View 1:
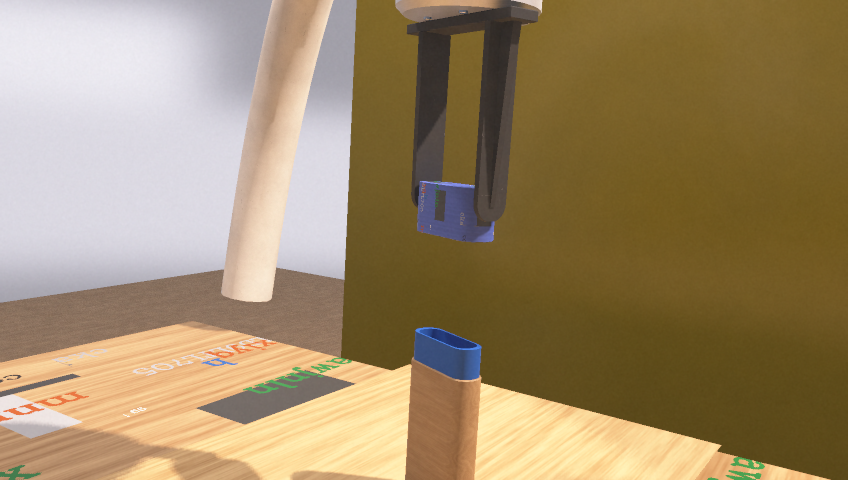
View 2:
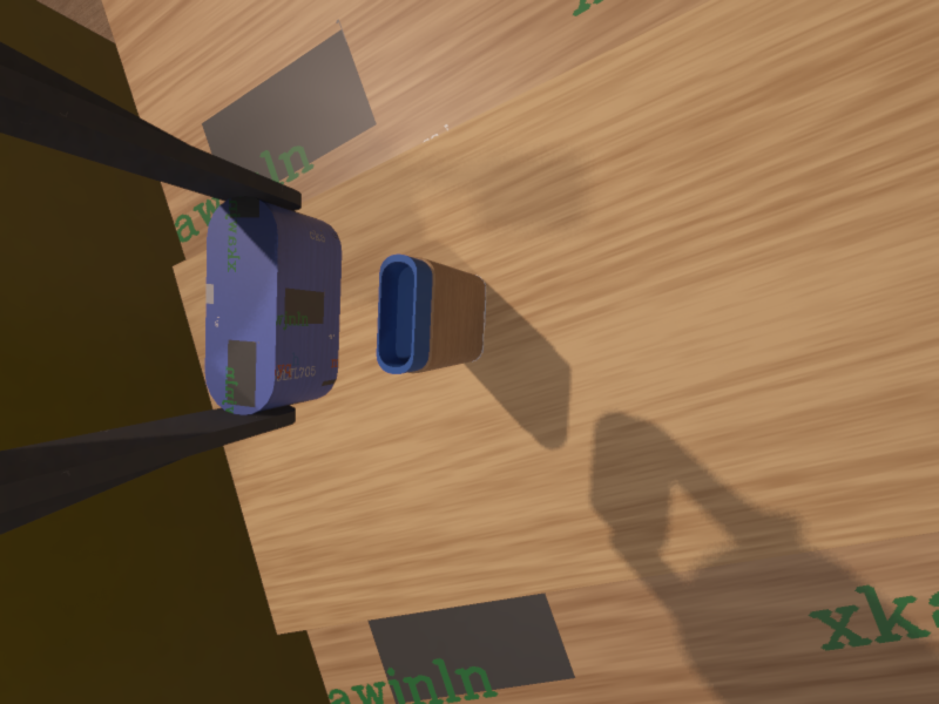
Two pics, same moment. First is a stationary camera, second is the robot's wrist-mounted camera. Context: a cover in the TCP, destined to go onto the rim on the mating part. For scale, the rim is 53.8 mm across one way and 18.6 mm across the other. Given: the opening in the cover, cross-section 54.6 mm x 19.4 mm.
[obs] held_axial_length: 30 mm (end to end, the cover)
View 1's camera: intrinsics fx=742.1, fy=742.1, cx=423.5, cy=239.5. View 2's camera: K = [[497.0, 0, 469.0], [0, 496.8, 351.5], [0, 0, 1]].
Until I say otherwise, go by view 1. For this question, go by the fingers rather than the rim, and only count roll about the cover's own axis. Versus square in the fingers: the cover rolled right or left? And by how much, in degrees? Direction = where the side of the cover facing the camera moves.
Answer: 0.0 degrees
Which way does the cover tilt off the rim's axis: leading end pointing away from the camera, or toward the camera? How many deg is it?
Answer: 0.0 degrees
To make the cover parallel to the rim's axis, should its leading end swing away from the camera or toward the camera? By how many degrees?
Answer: 0.0 degrees
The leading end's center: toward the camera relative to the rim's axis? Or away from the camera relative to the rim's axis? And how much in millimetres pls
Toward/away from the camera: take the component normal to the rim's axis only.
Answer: 0.0 mm
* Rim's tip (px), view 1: (447,338)
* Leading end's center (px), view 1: (453,235)
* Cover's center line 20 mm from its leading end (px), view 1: (455,202)
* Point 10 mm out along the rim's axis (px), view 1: (448,322)
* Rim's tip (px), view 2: (396,314)
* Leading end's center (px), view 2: (309,310)
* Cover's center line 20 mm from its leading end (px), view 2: (266,308)
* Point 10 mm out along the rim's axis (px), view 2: (385,314)
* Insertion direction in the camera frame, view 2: [0.31, -0.05, 0.95]
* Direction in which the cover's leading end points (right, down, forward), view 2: [0.31, -0.05, 0.95]
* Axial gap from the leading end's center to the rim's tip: 62.9 mm
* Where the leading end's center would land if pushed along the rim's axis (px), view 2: (396,314)
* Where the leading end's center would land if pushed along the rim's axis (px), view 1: (447,338)
